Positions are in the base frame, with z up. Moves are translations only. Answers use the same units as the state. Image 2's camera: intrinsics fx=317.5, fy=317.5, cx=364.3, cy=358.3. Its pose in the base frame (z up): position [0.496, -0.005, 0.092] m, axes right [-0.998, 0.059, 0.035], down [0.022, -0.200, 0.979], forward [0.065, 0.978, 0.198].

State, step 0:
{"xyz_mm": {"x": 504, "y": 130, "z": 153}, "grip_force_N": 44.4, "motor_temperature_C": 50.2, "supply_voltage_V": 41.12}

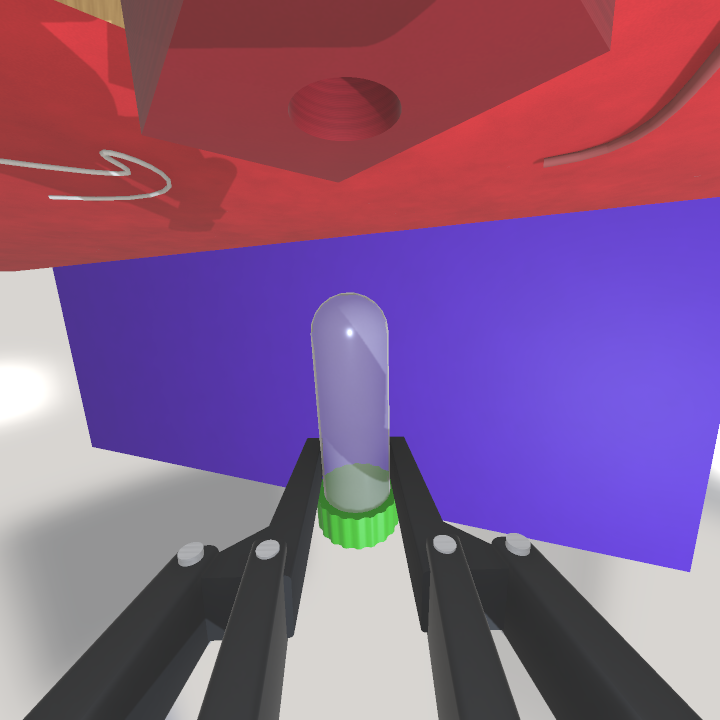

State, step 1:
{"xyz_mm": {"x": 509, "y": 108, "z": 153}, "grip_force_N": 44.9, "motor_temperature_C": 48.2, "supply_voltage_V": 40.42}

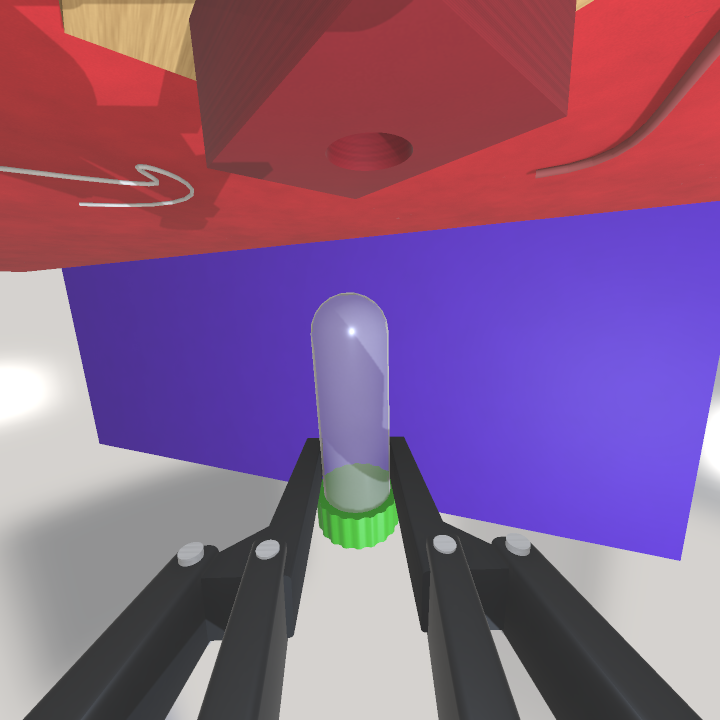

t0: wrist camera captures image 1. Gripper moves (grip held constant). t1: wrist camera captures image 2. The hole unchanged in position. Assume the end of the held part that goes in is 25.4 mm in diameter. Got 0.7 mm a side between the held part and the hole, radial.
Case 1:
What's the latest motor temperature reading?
48.2 C
